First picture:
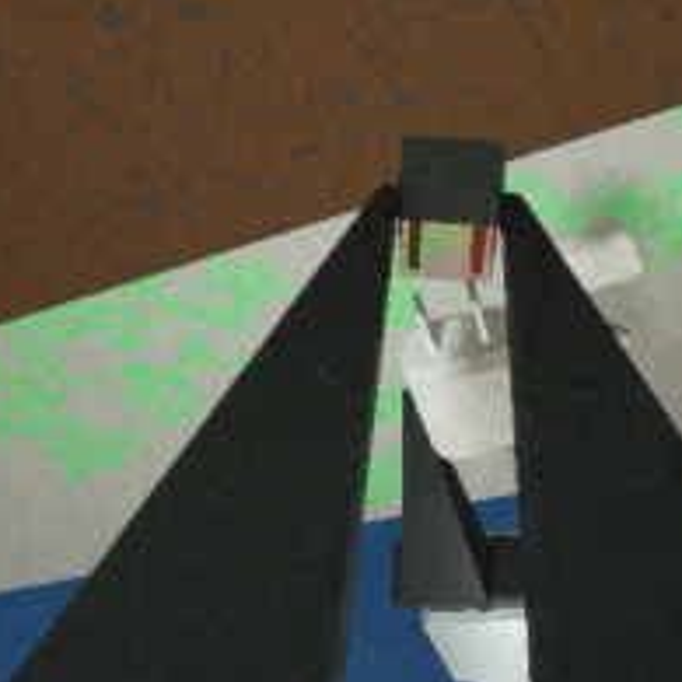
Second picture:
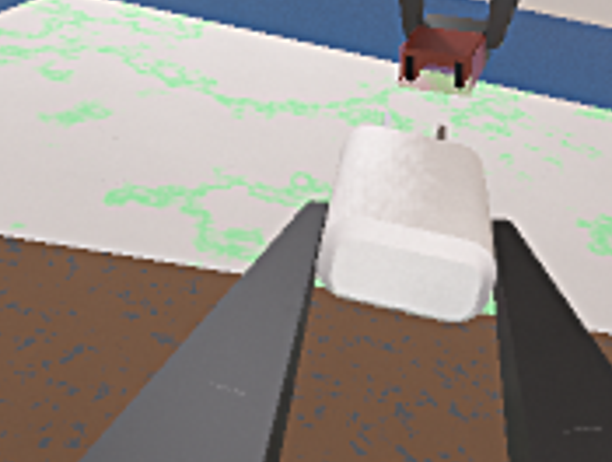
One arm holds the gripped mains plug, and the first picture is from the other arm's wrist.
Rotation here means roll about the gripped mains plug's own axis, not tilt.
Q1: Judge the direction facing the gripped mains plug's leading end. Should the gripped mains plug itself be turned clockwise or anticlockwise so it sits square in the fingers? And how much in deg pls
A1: Clockwise, 8°

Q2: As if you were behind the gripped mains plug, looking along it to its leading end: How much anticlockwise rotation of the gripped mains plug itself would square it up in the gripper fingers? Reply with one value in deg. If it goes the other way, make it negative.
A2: 8

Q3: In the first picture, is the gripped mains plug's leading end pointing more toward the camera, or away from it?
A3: Toward
